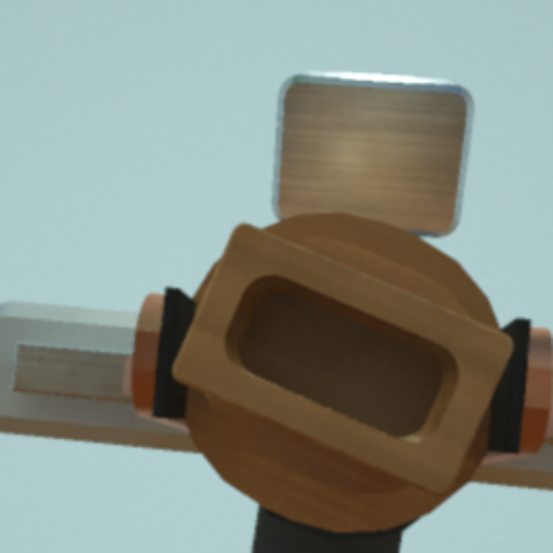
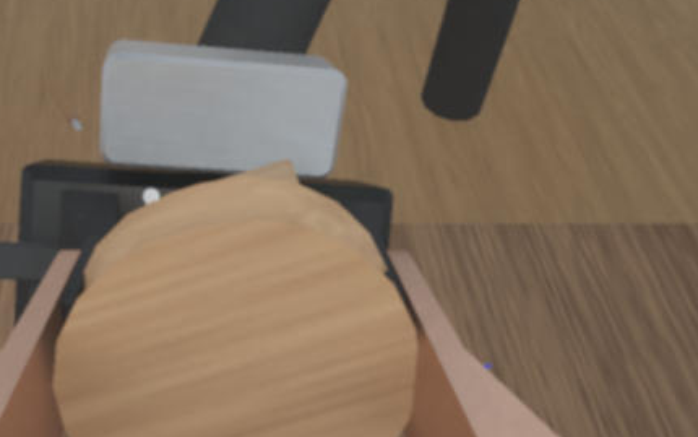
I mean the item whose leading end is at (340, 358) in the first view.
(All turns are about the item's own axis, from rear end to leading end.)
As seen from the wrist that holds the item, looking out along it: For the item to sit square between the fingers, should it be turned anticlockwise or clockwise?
Clockwise

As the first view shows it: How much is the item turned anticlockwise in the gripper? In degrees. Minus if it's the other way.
-18

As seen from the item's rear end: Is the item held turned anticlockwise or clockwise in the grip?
Anticlockwise

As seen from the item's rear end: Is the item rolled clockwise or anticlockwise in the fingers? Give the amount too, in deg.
18 deg anticlockwise
